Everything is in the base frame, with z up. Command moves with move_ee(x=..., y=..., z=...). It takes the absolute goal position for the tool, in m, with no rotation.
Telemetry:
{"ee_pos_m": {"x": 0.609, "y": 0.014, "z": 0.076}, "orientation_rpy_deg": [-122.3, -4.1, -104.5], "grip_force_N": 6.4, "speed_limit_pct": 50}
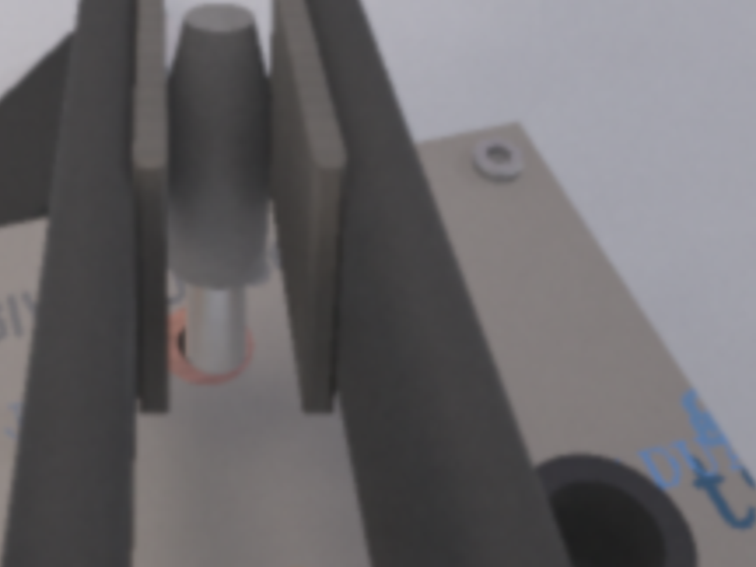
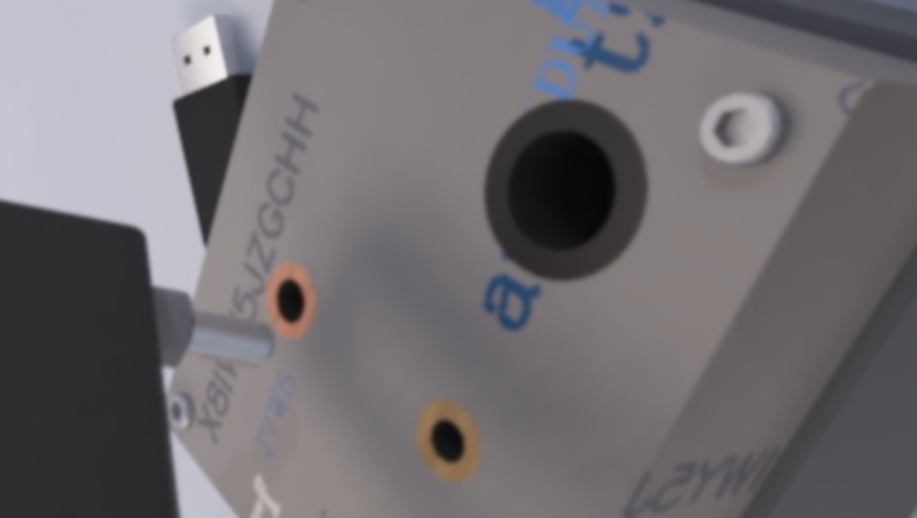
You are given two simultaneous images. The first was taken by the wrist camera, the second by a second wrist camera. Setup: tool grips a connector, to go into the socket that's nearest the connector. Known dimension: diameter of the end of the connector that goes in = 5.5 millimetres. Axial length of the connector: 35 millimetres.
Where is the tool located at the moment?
{"x": 0.609, "y": 0.014, "z": 0.076}
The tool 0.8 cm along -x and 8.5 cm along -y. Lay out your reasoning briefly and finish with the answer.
Now at {"x": 0.609, "y": 0.014, "z": 0.076}
Move by {"x": -0.008, "y": -0.085, "z": 0.000}
x: 0.609 - 0.008 = 0.601
y: 0.014 - 0.085 = -0.071
z: 0.076 + 0.000 = 0.076
Answer: move_ee(x=0.601, y=-0.071, z=0.076)
